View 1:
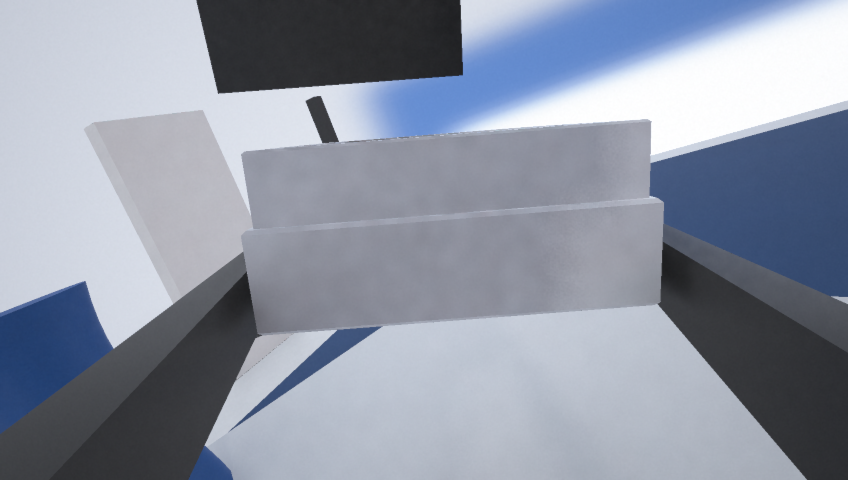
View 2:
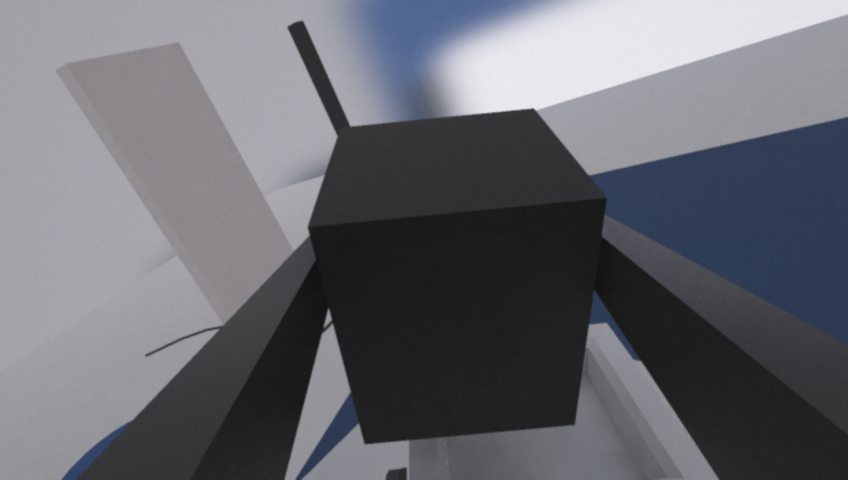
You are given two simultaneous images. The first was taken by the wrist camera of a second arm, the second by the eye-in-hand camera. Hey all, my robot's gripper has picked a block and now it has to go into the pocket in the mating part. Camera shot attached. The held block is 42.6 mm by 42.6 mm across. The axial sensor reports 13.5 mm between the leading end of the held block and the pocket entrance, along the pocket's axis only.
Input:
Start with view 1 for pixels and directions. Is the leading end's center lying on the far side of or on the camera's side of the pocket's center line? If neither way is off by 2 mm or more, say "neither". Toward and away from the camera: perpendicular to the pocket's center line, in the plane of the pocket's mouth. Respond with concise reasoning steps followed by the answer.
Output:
View 1: leading end at (355, 76), pocket at (437, 134)
View 2: leading end at (458, 355), pocket at (532, 404)
Let g be the gap along the axis, d the offset away from view 1's camera, and s the offset to the right in view 1
s ≈ -16.4 mm
In view 1 it looks 13.5 mm out along the axis: 1.0 g + 0.01 d = 13.5
In view 2 it looks 10.0 mm out along the axis: 0.74 g + 0.65 d + 0.19 s = 10.0
Solving: g = 13.5 mm, d = 4.9 mm
Answer: far side
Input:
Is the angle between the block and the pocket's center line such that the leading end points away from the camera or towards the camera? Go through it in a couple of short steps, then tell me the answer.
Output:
Leading end at (355, 76)
10 mm back along its center line: (349, 25)
If it were straight, that would be at (350, 26)
The difference has a component of 2.1 px towards the camera
At about 1.2 px/mm, that's 2.1 / 1.2 = 1.8 mm
Its tail end leans asin(1.8 / 10) = 10° that way, so its leading end points away from the camera
Answer: away
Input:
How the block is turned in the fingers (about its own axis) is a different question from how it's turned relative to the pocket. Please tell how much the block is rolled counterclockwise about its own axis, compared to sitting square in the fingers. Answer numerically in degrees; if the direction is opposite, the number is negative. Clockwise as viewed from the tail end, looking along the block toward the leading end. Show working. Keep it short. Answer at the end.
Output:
Across its leading end, its midline runs from (257, 84) to (454, 69)
Square in the fingers, that would run from (257, 84) to (454, 69)
So it's rolled about 0°
Answer: 0
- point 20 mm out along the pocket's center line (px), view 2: (531, 335)
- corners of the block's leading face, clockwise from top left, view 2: (374, 306), (526, 291), (574, 425), (364, 444)
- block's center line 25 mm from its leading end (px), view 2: (452, 272)
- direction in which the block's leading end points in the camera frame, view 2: [0.09, 0.84, 0.54]
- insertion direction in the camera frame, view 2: [0.10, 0.92, 0.39]
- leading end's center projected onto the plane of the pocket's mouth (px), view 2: (462, 399)
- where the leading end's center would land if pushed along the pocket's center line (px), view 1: (362, 140)
